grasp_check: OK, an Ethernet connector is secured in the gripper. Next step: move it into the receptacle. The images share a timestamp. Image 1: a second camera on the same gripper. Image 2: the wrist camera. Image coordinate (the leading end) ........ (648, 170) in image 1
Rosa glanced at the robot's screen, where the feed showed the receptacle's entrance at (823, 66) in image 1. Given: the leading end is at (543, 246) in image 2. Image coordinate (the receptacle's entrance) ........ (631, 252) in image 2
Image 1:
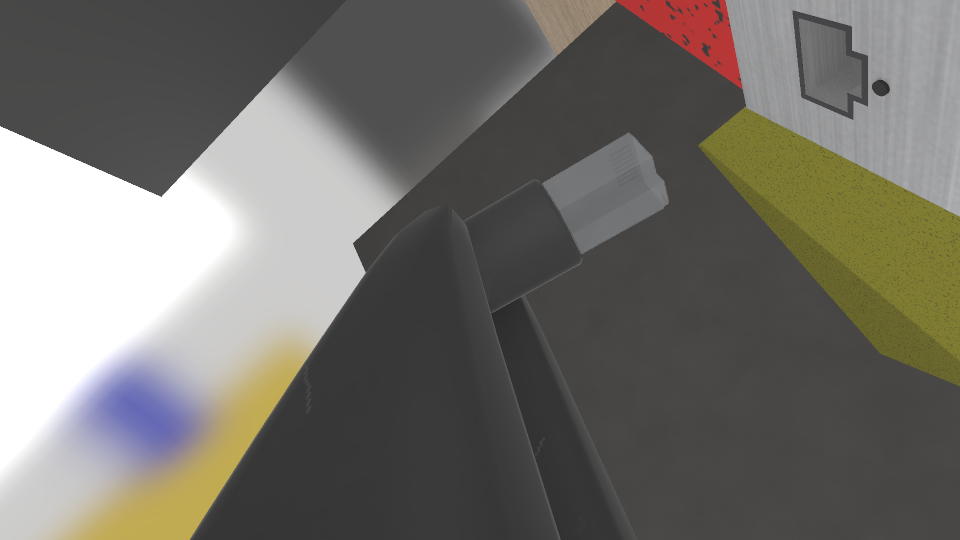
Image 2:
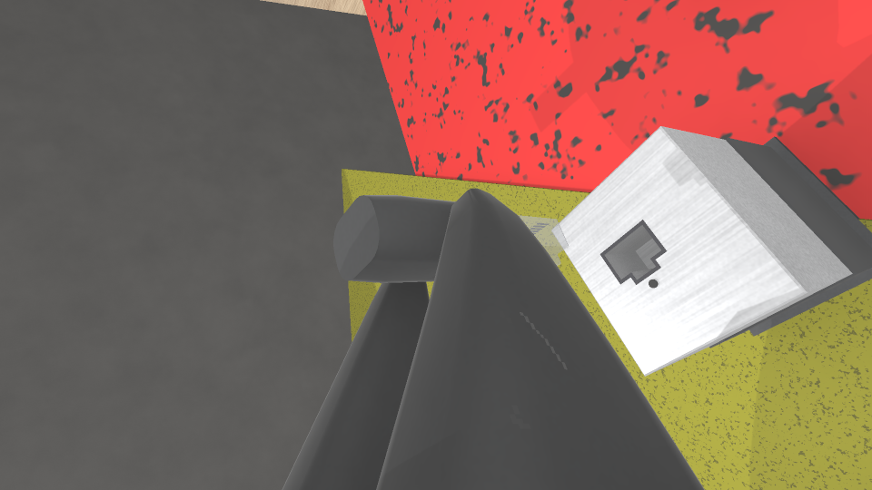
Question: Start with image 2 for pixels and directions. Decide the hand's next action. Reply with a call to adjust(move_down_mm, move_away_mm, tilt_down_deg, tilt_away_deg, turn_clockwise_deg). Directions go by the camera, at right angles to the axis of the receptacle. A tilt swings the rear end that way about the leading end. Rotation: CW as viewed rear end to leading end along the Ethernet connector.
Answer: adjust(3.7, -6.3, 5, 1, -7)
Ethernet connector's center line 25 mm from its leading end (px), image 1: (505, 252)
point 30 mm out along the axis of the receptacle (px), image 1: (628, 197)
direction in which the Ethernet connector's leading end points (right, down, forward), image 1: [0.86, -0.49, -0.14]
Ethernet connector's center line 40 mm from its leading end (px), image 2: (385, 240)
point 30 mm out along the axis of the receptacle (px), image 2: (551, 263)
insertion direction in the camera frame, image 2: [0.79, -0.06, 0.62]
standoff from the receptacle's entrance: 24 mm
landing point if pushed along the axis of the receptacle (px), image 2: (605, 240)
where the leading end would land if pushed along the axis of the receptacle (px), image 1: (790, 74)
